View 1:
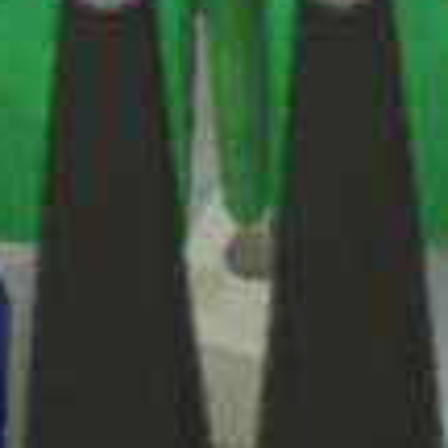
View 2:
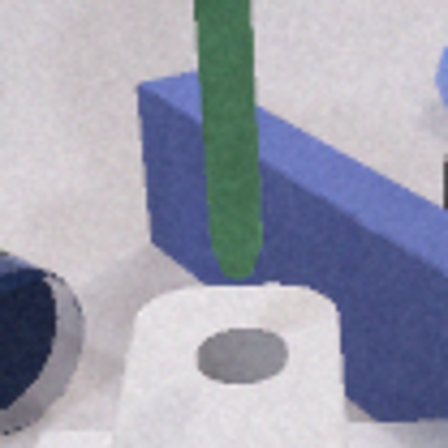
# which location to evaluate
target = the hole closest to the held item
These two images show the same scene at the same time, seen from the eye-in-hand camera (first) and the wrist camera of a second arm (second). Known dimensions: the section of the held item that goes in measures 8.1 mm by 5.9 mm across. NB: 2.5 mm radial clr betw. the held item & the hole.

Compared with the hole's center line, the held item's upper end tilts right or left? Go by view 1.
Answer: right
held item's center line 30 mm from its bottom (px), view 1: [235, 47]
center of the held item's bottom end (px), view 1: [249, 215]
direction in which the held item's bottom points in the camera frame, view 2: [0.03, 0.81, 0.58]
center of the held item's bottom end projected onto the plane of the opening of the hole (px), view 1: [256, 259]
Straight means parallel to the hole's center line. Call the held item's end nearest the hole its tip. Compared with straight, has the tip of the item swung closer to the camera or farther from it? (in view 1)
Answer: closer
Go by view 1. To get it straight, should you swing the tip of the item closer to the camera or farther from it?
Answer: farther
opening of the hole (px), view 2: [241, 355]
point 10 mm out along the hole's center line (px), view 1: [256, 207]
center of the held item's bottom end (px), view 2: [238, 267]
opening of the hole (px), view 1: [262, 248]
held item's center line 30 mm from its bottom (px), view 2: [224, 30]
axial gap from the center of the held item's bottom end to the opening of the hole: 10.7 mm
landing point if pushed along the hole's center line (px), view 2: [242, 345]
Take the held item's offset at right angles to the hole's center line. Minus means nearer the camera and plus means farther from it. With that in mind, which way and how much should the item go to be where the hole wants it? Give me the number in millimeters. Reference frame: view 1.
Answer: +2.0 mm
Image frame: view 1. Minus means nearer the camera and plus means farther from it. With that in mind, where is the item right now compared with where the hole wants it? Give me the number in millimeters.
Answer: -2.0 mm
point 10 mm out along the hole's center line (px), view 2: [237, 281]
